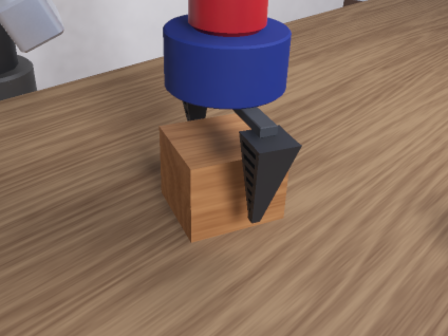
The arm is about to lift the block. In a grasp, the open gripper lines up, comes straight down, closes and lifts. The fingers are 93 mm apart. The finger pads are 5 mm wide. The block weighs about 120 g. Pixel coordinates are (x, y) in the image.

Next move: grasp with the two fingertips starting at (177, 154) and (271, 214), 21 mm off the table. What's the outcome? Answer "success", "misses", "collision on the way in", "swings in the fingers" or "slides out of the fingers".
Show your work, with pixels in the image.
Way in: clear.
The fingers overlap it by 32 mm from their tips.
Width at the pads: 62 mm
Once gripped, the pads press on it about 15° from head-on.
Weight: about 120 g
Center of mass: (221, 172), 2 mm horizontally from the middle of where it's gripped
The pads can hold that.
Answer: success
